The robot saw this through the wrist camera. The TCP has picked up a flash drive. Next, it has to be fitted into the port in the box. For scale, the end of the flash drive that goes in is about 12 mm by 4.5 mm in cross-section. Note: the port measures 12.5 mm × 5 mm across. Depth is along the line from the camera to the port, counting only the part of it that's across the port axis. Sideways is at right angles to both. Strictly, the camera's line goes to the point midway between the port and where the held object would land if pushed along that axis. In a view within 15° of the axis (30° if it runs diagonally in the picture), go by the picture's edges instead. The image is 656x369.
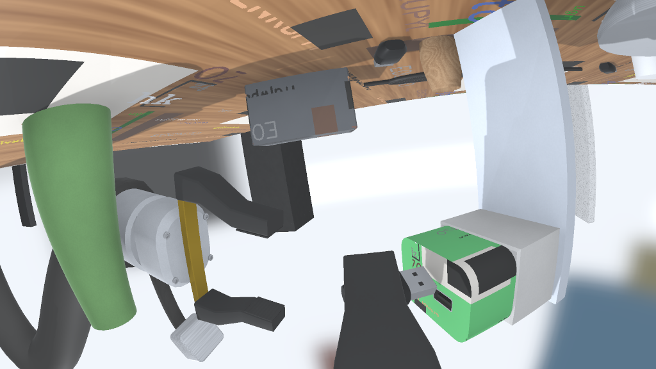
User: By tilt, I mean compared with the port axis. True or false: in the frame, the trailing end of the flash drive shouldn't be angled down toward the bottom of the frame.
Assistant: False

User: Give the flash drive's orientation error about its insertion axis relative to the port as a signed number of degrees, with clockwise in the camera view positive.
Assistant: 22°

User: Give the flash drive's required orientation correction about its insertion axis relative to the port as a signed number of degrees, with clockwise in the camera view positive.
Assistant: -22°

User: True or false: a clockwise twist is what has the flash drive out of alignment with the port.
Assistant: True

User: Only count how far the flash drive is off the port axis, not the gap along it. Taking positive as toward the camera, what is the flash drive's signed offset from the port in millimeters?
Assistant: -2 mm

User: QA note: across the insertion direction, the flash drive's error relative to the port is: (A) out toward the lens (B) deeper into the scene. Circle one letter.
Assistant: B

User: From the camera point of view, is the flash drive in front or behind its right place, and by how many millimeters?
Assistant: Behind, 2 mm

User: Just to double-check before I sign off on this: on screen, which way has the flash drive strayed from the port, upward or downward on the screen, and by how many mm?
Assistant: Upward, 9 mm
